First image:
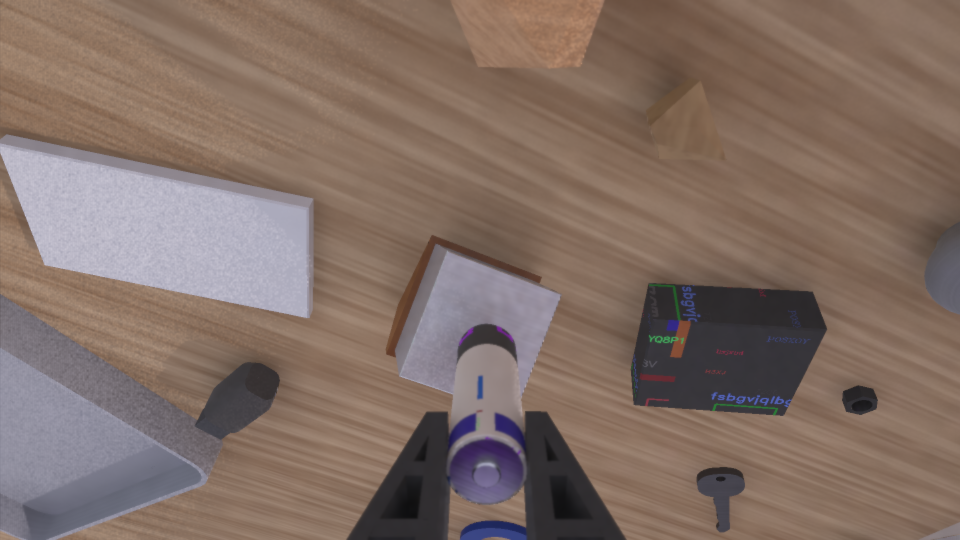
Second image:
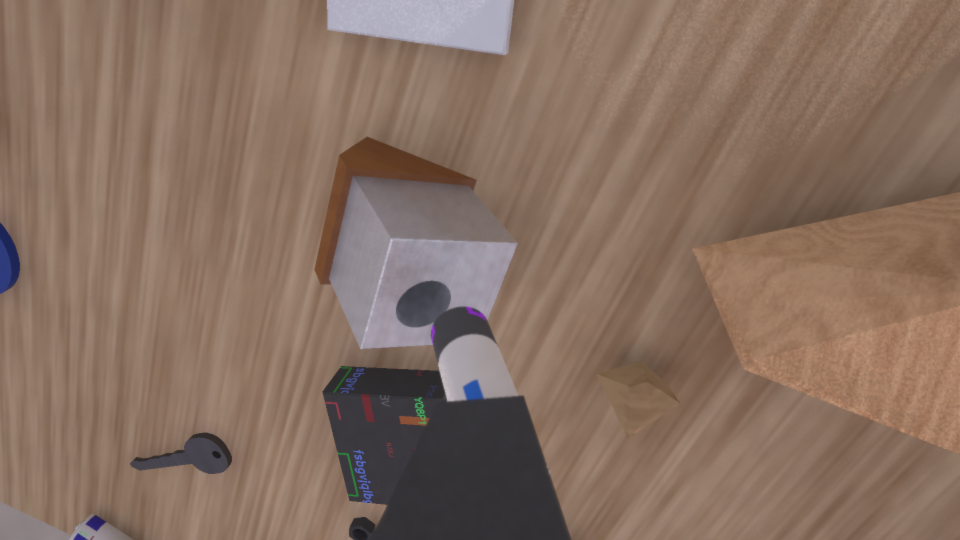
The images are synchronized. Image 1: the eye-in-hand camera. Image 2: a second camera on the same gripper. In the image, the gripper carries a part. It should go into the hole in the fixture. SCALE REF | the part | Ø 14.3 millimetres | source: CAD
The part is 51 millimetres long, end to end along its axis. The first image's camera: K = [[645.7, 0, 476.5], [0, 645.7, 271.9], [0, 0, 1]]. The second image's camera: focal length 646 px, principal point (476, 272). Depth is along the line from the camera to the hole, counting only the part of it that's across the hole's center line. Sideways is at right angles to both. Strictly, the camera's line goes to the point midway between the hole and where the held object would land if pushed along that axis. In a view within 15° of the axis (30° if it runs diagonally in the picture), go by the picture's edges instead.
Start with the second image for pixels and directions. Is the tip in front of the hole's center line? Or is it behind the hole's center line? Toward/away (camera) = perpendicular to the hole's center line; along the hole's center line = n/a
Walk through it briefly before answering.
The second image: tip at (459, 330), hole at (423, 304)
The first image: tip at (487, 350), hole at (485, 351)
Let g be the gap along the axis, d the offset away from the second image's camera, and s the offset to the right in the second image
s ≈ 4.2 mm
In the second image it looks 9.9 mm out along the axis: 0.71 g + 0.71 d - 0.01 s = 9.9
In the first image it looks 0.5 mm across the axis (right is positive): 0.95 d + 0.32 s = 0.5
Solving: g = 14.9 mm, d = -0.9 mm
=> in front
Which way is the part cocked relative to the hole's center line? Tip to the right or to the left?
right
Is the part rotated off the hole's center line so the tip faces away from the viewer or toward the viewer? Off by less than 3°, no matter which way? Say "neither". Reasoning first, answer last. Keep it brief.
If it were straight, the part would be seen about 49° from end-on
It's seen about 36° from end-on
Its back end leans 49 - 36 = 13° toward the viewer, so its tip points away from the viewer
=> away
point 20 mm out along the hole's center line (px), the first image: (499, 369)
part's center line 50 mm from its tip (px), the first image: (486, 471)
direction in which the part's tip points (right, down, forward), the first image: [0.02, -0.31, 0.95]
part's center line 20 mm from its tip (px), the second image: (477, 382)
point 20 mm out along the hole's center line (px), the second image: (454, 355)
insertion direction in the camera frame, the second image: [-0.42, -0.57, 0.70]
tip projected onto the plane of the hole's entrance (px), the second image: (436, 294)
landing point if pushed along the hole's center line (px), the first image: (477, 338)
